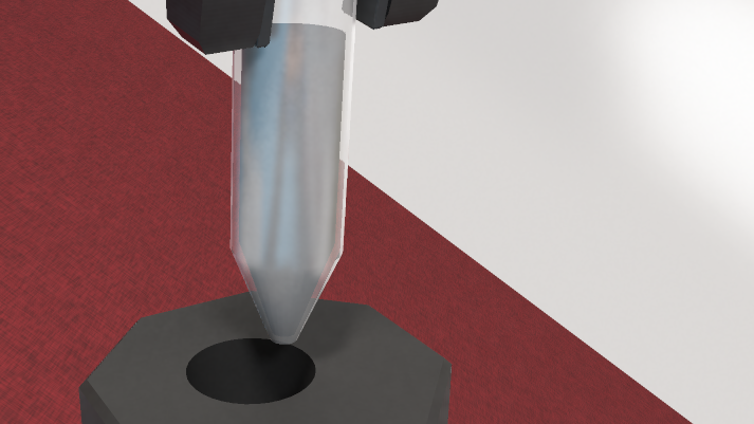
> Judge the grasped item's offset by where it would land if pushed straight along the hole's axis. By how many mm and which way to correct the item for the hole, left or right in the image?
3.6 mm left
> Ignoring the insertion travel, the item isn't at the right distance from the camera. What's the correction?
Bring it closer to the camera.
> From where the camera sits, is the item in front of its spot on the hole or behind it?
behind
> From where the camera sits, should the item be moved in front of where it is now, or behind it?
in front
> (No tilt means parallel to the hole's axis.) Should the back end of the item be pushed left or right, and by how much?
Left, 2°
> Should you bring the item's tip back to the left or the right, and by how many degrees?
The right, 2°
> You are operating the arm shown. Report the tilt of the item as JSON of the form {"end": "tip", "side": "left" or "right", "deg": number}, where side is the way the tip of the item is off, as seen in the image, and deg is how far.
{"end": "tip", "side": "left", "deg": 2}
